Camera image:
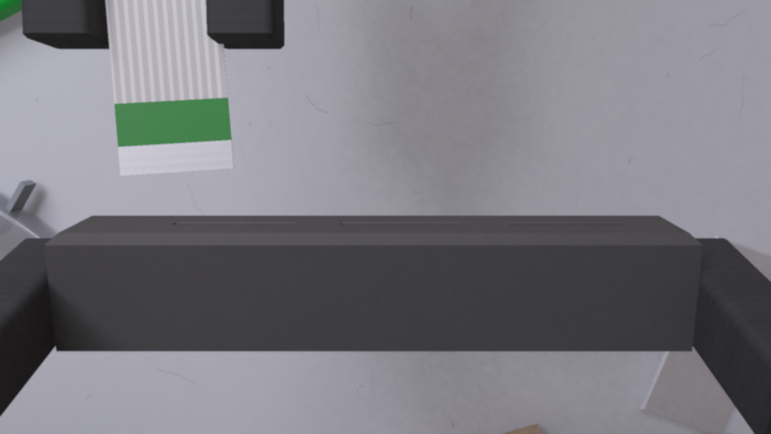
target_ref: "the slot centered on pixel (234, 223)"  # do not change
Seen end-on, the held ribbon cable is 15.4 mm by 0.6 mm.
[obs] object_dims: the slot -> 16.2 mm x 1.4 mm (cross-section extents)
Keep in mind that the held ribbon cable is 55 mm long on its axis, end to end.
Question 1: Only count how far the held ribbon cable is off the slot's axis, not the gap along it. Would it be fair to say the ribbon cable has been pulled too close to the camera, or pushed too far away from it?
pushed
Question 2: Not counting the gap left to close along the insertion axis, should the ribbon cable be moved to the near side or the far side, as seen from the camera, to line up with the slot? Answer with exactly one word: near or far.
near
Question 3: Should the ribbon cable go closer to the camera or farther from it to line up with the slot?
Closer
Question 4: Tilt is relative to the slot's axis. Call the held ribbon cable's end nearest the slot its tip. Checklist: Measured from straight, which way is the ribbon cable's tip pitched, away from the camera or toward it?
The tip is pitched 11° toward the camera.
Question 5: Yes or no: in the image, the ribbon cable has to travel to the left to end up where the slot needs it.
No
